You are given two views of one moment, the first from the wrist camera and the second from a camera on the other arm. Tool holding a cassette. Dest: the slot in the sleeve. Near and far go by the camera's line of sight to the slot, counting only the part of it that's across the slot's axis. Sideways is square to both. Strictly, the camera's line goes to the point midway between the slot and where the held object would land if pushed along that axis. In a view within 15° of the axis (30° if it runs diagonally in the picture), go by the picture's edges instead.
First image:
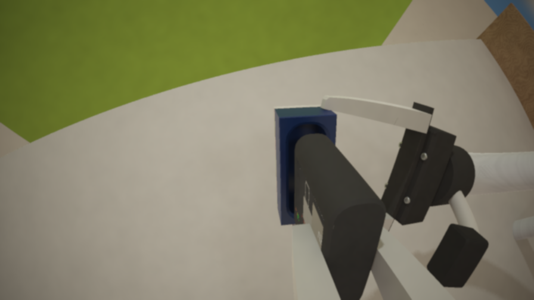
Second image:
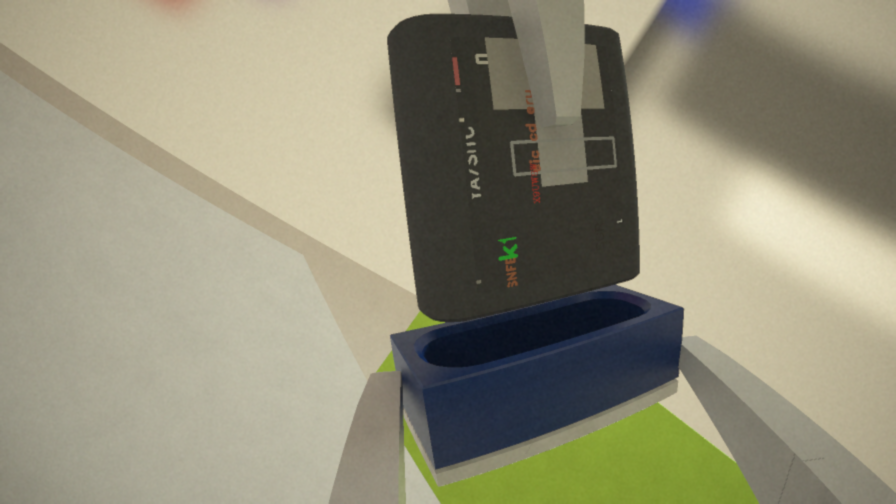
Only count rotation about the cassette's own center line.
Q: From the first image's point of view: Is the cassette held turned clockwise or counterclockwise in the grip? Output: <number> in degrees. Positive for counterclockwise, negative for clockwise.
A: 0
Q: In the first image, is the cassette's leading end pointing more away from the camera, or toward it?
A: away
